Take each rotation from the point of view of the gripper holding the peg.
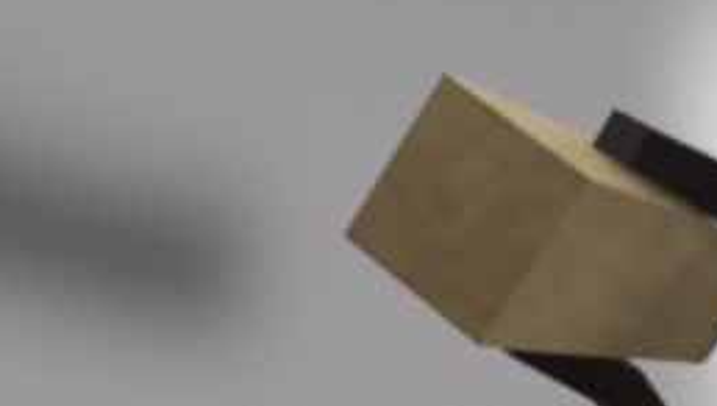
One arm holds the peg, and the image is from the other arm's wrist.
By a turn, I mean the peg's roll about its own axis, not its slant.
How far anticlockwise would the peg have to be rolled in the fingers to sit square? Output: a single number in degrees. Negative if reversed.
-4
